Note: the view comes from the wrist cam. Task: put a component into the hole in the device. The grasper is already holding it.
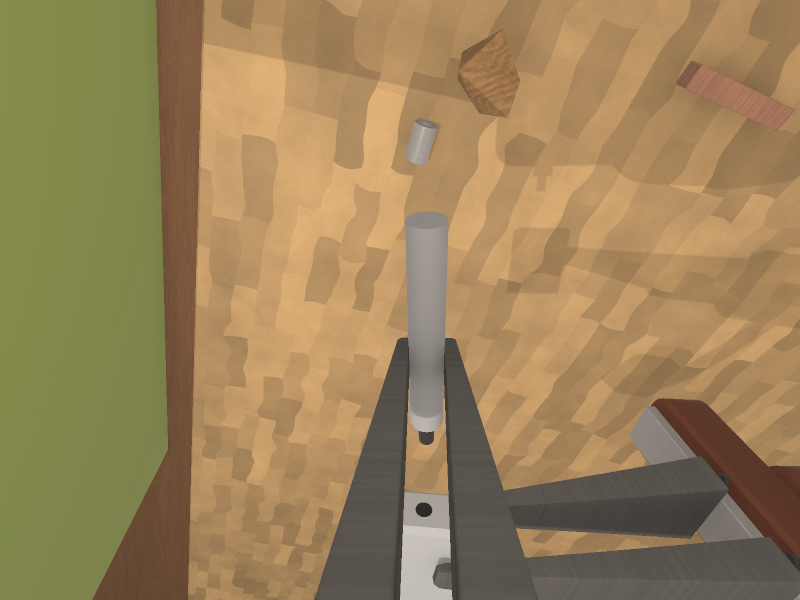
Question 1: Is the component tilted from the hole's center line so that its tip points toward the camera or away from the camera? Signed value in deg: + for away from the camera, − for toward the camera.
4.3
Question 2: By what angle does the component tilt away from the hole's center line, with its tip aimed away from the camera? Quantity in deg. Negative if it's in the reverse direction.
4.3
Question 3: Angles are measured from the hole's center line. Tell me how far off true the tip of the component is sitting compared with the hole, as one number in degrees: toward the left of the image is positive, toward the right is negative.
-1.9°
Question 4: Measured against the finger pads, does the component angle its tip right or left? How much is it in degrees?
0.0°
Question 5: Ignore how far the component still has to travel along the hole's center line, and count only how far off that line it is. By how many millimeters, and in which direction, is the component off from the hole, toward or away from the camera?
8.0 mm away from the camera
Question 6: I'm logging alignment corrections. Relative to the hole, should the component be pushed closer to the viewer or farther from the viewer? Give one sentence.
It should be pushed closer to the viewer.
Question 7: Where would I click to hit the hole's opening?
(423, 509)
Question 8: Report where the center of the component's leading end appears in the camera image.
(426, 439)
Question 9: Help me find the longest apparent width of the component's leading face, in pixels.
15
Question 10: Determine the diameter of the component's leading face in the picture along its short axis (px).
12
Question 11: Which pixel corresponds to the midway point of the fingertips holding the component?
(426, 347)
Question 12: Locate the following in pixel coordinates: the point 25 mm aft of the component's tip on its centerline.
(426, 382)
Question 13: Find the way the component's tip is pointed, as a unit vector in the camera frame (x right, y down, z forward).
[0.03, 0.83, 0.55]
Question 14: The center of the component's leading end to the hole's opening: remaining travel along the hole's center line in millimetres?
24.4 mm
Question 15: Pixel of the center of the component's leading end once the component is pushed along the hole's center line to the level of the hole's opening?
(423, 489)
